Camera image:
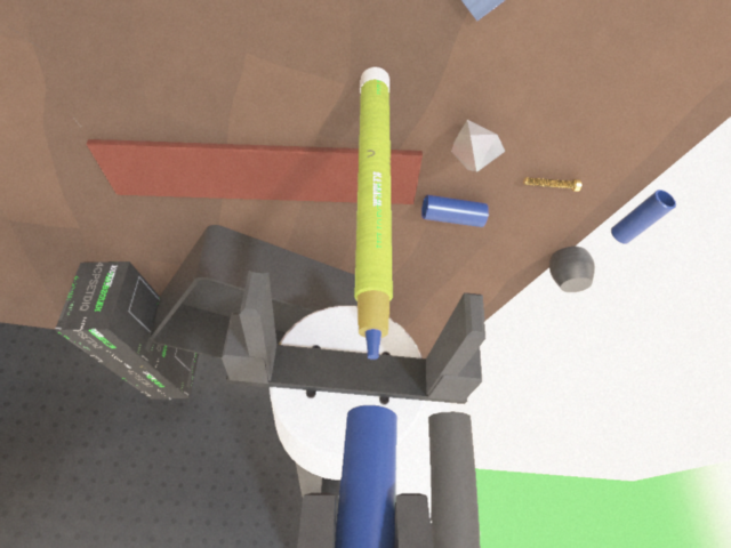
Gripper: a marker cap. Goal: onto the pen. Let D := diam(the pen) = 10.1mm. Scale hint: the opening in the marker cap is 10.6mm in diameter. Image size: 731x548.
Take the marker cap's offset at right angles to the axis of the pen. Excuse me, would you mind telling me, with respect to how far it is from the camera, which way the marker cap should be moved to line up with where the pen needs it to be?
Farther from the camera
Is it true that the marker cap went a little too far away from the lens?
No
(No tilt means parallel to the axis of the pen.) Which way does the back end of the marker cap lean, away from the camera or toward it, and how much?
Toward the camera, 8.2 degrees.
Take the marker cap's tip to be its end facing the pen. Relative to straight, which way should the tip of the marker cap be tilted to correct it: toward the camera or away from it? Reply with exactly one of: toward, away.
toward
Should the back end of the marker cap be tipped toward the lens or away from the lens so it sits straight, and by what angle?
Away from the lens, 8.2°
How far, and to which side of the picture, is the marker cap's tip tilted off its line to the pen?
2.8° to the right
